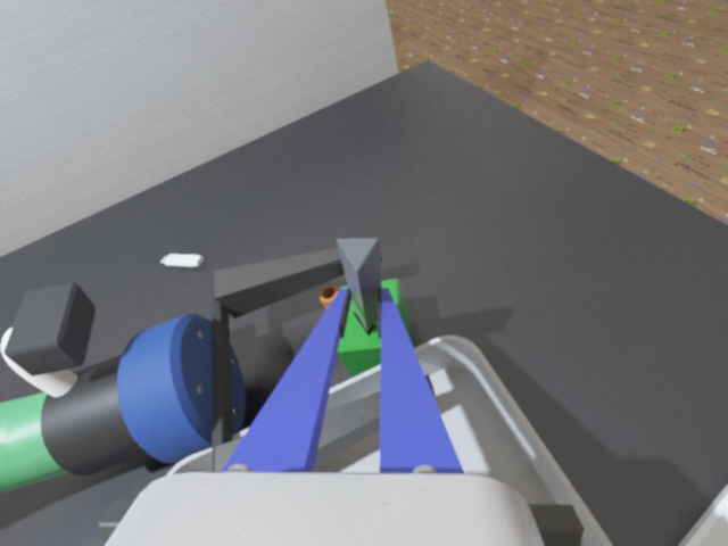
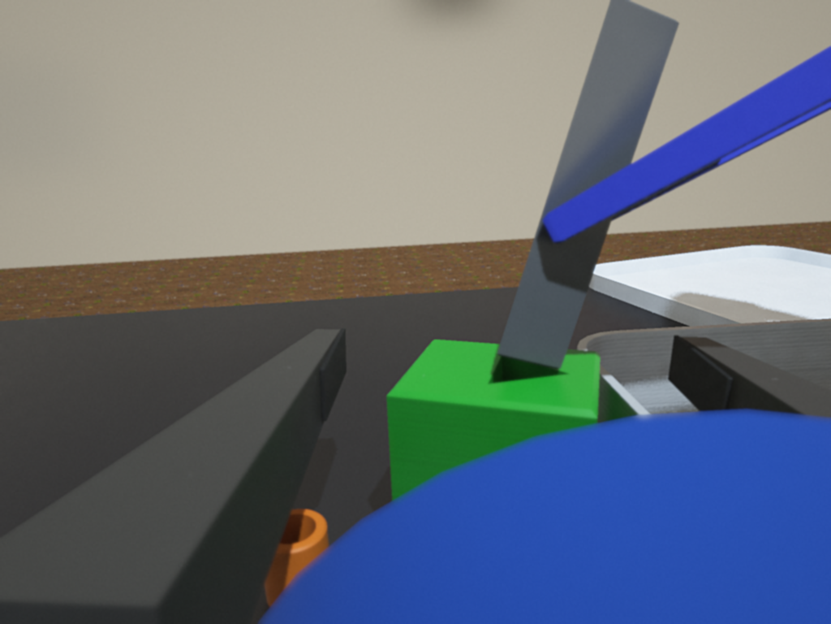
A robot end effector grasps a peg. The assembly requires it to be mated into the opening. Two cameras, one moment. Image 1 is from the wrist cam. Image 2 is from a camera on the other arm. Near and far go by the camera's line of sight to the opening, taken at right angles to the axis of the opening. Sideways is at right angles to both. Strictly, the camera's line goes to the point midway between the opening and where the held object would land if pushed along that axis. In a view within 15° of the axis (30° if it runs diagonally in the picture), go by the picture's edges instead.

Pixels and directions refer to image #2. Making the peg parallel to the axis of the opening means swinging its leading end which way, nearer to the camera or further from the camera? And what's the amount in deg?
10° further
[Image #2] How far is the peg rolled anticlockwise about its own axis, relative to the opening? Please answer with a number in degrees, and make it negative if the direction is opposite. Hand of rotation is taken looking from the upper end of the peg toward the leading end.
-2
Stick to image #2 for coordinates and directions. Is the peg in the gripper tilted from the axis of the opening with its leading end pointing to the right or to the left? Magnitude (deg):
17° left
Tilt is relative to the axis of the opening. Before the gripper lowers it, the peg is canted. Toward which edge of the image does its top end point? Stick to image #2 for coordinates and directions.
Right
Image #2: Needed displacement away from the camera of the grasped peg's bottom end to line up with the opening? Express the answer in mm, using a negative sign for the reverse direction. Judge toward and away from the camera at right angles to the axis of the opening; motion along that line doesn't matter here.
0.1
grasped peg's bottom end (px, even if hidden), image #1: (367, 316)
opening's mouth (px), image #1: (369, 318)
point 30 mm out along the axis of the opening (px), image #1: (355, 288)
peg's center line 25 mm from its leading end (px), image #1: (365, 300)
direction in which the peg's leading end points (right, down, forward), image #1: [0.04, 0.41, 0.91]
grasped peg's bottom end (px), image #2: (521, 356)
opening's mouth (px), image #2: (519, 369)
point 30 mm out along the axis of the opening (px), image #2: (521, 249)
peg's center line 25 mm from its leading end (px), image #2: (553, 258)
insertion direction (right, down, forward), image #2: [0.04, 0.96, 0.29]
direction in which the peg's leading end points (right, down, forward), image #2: [-0.27, 0.95, 0.18]
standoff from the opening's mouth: 3.4 mm
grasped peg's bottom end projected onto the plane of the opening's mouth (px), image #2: (521, 369)
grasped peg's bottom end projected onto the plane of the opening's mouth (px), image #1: (369, 319)
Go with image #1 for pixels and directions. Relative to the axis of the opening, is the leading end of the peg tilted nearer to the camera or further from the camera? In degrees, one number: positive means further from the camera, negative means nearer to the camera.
18
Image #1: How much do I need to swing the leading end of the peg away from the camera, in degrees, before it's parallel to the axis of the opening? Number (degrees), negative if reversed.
-18
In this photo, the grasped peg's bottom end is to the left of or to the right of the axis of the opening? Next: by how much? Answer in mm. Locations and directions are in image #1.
0.1 mm left
